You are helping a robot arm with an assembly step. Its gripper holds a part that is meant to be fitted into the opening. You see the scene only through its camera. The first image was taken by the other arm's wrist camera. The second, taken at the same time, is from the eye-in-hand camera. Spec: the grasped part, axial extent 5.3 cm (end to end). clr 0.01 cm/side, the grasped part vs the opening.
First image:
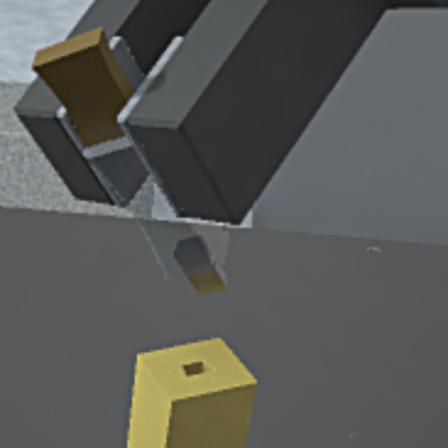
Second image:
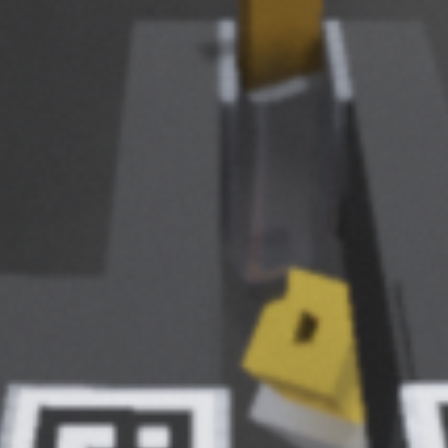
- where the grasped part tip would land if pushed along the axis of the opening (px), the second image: (296, 326)
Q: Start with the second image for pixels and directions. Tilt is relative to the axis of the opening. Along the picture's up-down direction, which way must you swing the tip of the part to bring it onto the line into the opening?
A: Upward
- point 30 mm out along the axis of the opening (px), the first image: (219, 222)
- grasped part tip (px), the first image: (214, 286)
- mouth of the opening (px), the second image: (305, 329)
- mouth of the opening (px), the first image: (196, 368)
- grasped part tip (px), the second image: (269, 296)
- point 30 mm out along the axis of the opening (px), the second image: (261, 277)
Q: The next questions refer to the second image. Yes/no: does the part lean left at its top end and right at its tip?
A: no
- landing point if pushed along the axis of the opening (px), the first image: (200, 372)
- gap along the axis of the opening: 19 mm
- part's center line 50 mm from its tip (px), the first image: (75, 62)
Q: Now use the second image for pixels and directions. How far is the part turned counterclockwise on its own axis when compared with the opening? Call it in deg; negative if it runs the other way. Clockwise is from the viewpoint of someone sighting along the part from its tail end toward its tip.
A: -37
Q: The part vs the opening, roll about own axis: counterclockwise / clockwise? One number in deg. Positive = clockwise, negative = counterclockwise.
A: +37
